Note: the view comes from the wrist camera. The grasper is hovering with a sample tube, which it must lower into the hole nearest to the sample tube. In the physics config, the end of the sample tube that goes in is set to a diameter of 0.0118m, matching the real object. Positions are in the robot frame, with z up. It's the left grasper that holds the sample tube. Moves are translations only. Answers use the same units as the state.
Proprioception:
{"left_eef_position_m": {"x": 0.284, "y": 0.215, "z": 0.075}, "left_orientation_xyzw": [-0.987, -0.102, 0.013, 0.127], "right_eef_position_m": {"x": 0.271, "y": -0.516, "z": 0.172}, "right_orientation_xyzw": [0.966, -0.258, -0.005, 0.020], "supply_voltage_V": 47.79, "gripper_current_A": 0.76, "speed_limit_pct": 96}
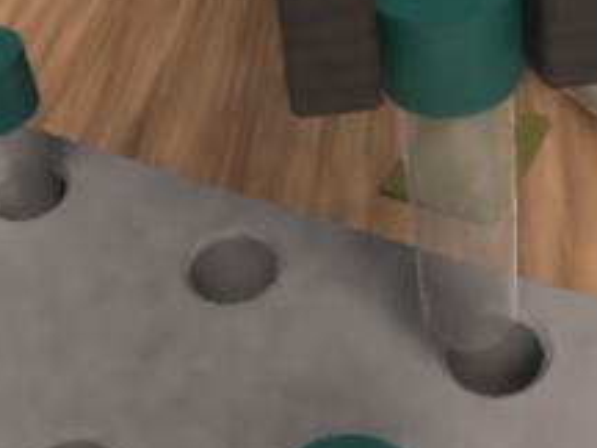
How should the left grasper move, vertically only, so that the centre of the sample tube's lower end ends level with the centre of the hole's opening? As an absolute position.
{"x": 0.284, "y": 0.215, "z": 0.068}
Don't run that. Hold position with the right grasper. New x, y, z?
{"x": 0.271, "y": -0.516, "z": 0.172}
